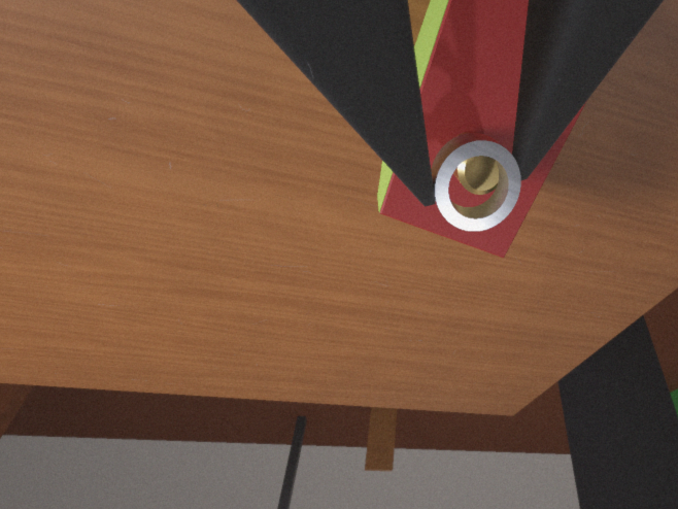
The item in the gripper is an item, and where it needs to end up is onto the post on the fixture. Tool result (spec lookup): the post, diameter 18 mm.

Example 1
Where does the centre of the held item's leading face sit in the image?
(470, 178)
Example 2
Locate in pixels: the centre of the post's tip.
(483, 170)
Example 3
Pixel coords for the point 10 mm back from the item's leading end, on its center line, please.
(478, 188)
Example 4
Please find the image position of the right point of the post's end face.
(502, 169)
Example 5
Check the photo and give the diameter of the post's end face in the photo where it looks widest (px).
43 px
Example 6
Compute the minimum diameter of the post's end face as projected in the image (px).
37 px
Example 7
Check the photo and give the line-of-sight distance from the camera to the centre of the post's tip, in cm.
13.9 cm
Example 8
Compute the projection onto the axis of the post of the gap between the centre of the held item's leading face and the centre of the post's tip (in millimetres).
10.1 mm
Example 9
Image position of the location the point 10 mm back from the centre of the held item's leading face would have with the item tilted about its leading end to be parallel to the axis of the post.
(478, 187)
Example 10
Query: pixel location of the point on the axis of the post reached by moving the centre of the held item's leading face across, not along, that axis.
(491, 177)
